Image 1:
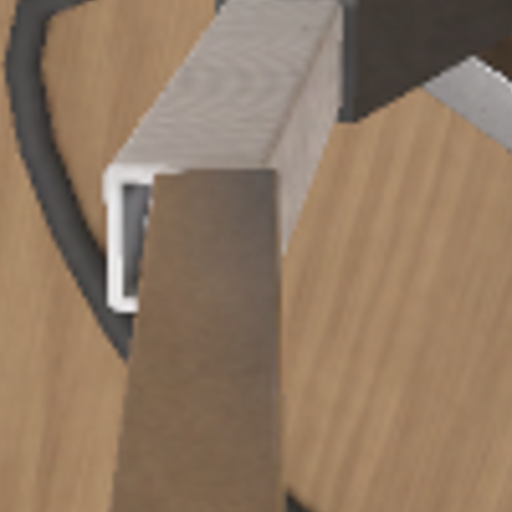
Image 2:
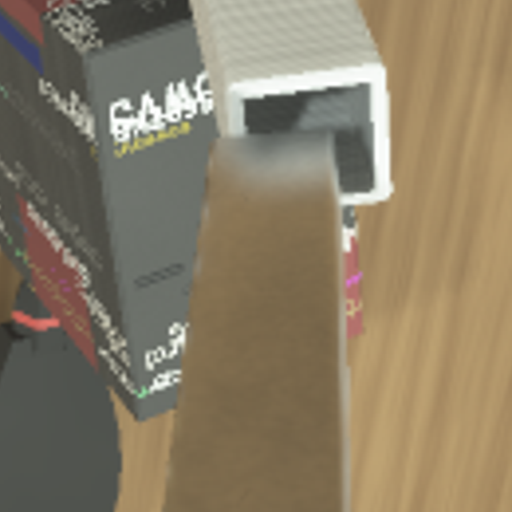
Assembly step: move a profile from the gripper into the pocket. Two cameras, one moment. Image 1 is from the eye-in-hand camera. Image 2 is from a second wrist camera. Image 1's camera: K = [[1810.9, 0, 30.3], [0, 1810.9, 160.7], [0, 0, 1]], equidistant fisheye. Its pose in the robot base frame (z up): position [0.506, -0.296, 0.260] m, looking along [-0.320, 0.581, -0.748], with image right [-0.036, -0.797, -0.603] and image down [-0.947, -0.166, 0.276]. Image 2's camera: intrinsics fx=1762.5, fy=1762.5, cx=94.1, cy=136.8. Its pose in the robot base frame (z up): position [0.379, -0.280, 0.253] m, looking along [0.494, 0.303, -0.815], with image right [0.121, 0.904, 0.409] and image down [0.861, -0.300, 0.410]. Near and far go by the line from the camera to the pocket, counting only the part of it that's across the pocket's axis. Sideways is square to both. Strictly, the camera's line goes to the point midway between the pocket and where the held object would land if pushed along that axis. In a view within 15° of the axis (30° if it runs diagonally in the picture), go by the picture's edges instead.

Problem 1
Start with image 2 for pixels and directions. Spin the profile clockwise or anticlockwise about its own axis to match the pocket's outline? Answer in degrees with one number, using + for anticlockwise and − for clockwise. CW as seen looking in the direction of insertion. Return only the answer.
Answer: -1
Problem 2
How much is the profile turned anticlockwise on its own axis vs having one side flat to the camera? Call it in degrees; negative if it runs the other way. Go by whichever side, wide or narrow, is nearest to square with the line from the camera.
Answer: 8
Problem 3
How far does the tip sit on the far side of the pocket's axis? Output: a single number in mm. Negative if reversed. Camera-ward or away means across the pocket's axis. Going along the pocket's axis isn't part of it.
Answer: 1.9
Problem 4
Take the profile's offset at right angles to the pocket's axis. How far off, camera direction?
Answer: 1.9 mm too far from the camera.
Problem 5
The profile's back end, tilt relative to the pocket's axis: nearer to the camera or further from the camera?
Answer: nearer
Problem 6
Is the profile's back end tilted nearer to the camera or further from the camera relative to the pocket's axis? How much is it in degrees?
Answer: nearer, 7°
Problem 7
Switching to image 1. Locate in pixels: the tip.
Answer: (217, 226)
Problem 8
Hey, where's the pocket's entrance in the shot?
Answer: (183, 245)
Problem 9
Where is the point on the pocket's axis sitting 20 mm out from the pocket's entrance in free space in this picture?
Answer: (129, 346)
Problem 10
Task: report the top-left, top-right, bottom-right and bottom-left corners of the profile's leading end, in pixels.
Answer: (151, 171), (278, 168), (281, 280), (157, 282)
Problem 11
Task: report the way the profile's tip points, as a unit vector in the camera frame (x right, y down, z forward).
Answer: [0.11, -0.42, 0.90]
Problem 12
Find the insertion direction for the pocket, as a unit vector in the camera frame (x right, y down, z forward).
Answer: [0.27, -0.32, 0.91]
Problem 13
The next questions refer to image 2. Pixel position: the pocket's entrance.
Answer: (310, 145)
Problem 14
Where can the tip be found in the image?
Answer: (277, 188)
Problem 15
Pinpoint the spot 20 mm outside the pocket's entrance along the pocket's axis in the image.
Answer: (354, 284)
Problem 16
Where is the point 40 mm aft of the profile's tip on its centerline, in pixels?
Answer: (263, 480)
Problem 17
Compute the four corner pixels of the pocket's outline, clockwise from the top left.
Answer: (242, 98), (371, 81), (376, 191), (252, 207)
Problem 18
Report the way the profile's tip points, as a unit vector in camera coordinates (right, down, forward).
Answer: [0.11, -0.42, 0.90]
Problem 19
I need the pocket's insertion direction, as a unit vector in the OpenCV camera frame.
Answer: [-0.05, -0.49, 0.87]
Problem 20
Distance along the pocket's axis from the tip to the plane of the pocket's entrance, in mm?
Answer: 1.9 mm
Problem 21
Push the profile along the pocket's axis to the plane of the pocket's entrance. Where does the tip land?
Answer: (274, 177)
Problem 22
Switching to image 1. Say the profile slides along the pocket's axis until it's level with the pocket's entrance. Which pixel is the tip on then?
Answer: (221, 218)
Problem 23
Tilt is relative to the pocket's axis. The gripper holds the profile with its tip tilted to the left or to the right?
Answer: The tip is tilted to the left.
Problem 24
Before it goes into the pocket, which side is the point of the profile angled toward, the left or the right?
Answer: It's angled toward the left.
